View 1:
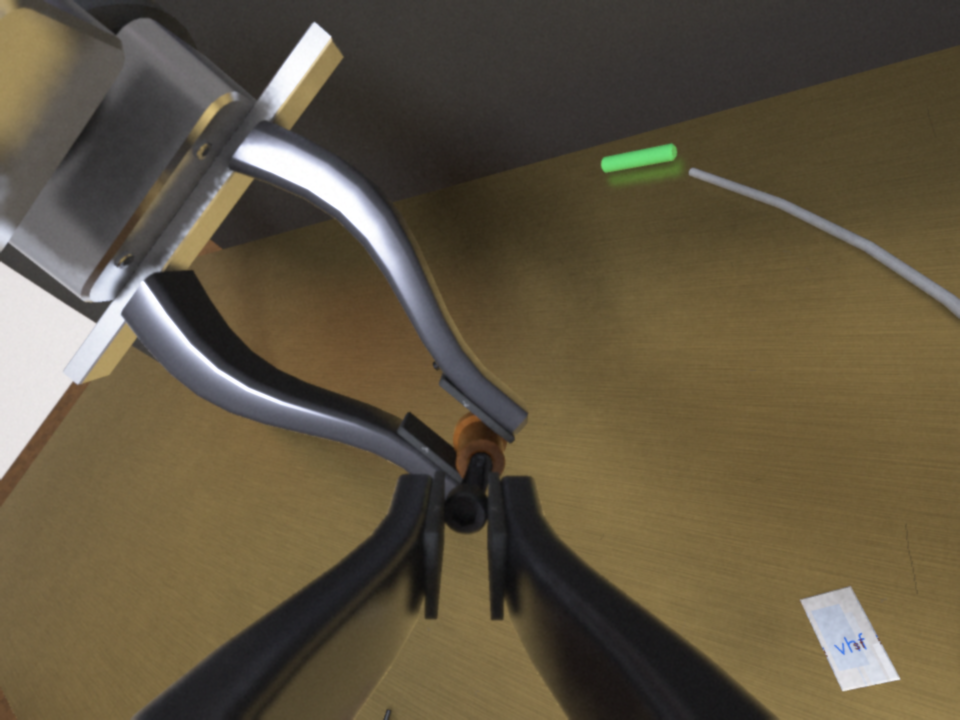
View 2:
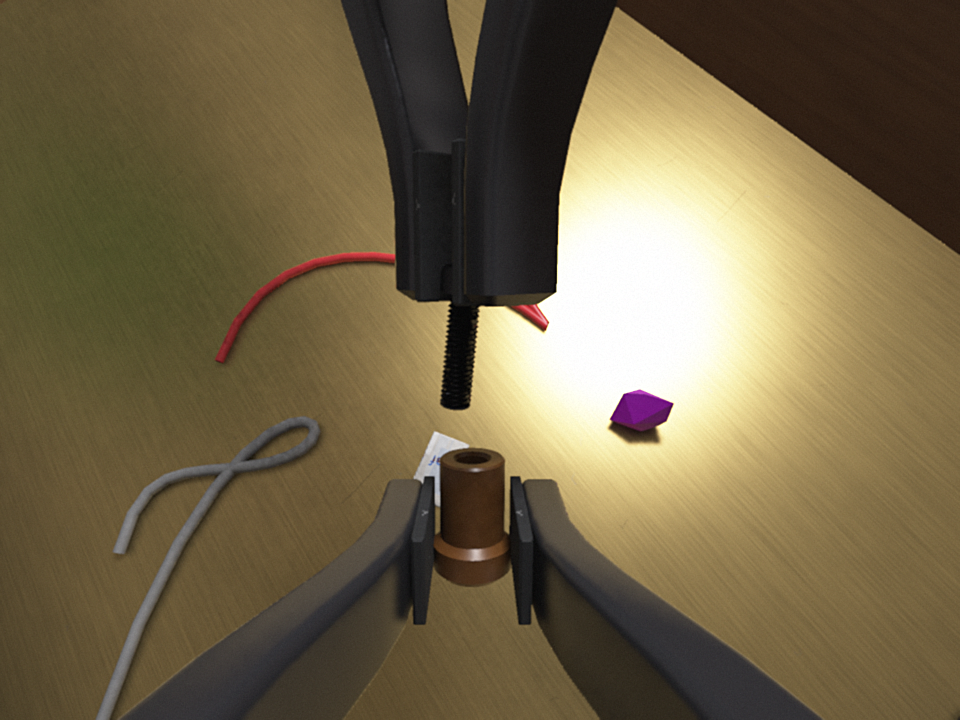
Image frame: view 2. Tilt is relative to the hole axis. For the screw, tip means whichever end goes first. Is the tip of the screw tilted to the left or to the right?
The tip is tilted to the left.
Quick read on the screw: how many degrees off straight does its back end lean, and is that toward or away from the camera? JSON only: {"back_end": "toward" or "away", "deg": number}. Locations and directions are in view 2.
{"back_end": "toward", "deg": 6}
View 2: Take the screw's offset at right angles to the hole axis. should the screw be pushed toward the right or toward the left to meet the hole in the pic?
toward the right
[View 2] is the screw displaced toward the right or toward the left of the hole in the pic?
toward the left
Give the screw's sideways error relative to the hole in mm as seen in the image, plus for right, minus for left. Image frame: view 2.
-3 mm
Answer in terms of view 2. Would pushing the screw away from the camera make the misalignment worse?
No
